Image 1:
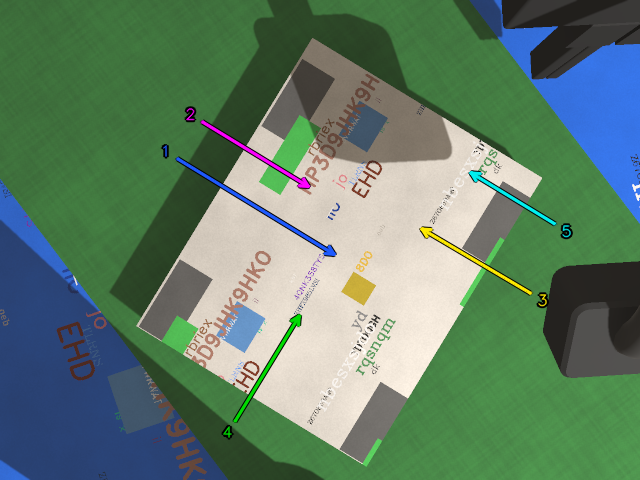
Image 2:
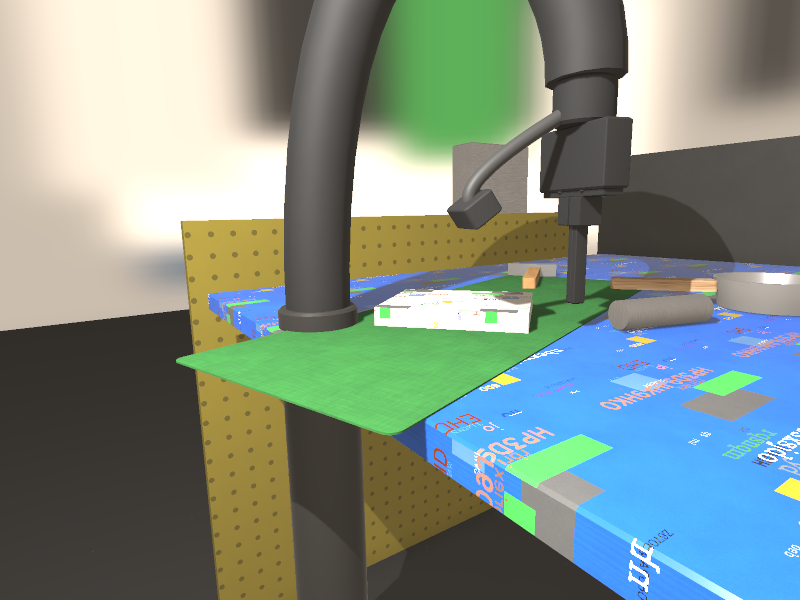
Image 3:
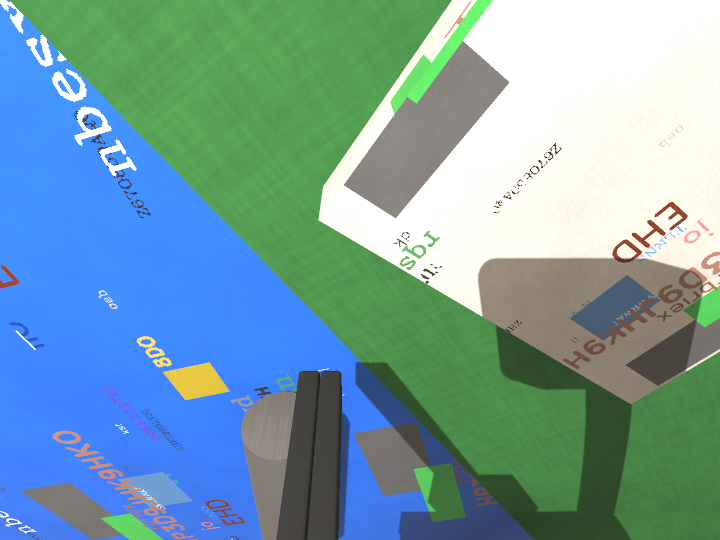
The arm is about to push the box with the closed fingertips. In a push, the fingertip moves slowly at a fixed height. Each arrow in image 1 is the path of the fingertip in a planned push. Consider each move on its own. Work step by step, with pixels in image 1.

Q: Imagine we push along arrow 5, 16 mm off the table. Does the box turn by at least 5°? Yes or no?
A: Center of mass: [338, 251]
Path: [554, 223] to [471, 172]
Looking along the push, its line passes 68 mm right of the center of mass.
Pushing on the right turns it counterclockwise.
Answer: Yes

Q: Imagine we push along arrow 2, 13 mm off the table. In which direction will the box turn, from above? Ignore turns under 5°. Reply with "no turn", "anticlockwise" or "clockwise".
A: Center of mass: [338, 251]
Path: [202, 122] to [308, 186]
Looking along the push, its line passes 20 mm left of the center of mass.
Pushing on the left turns it clockwise.
Answer: clockwise
